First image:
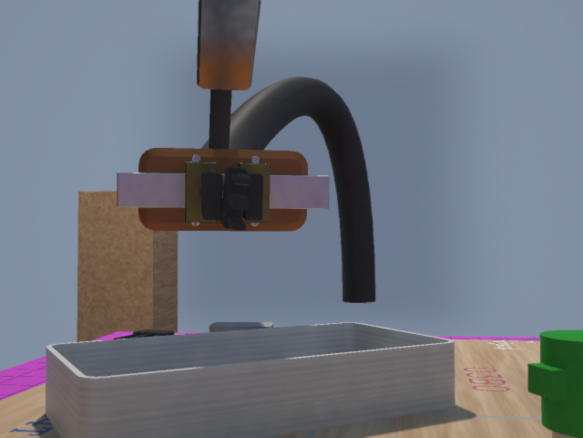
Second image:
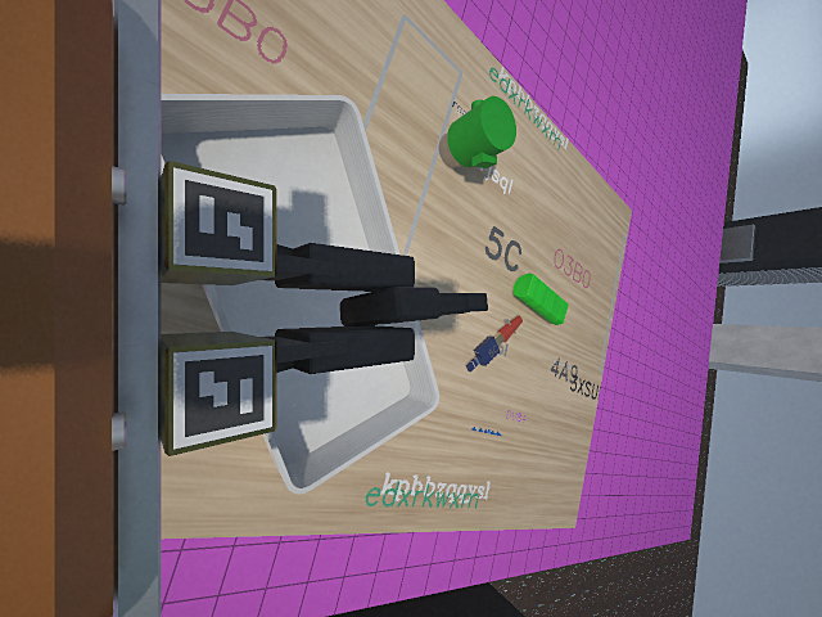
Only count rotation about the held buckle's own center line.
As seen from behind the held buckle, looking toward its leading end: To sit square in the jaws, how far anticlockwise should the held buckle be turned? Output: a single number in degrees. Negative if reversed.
-6
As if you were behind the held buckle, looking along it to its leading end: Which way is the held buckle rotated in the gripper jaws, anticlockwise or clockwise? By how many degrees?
anticlockwise, 6°
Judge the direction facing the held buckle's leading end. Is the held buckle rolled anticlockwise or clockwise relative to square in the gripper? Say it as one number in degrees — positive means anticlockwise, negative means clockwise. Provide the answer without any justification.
-6
